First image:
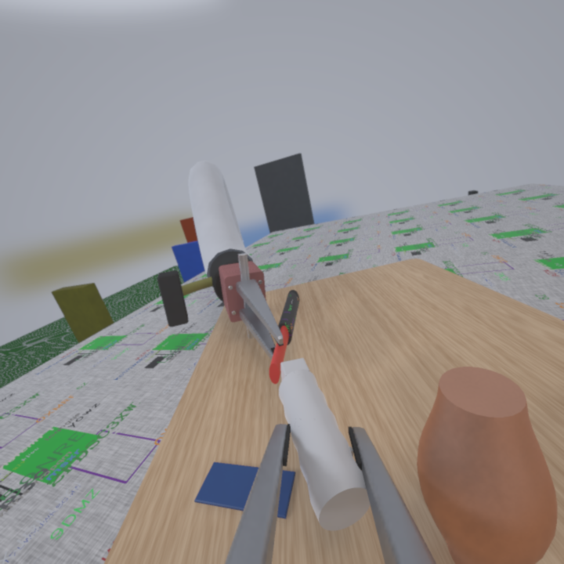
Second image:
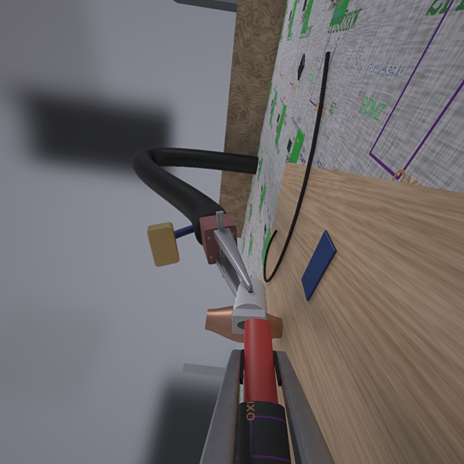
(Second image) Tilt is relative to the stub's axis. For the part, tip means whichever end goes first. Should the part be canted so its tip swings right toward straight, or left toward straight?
Right
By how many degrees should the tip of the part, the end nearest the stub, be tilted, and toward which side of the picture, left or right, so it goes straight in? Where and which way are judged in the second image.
2° to the right
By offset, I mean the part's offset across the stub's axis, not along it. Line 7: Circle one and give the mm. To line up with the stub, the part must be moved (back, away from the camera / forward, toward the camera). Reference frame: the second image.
Forward, toward the camera, 14.9 mm
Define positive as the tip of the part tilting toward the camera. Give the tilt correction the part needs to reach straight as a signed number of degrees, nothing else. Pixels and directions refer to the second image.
-22
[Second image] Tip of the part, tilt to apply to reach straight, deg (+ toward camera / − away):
-22°
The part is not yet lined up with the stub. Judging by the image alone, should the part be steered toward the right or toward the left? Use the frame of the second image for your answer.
Toward the right
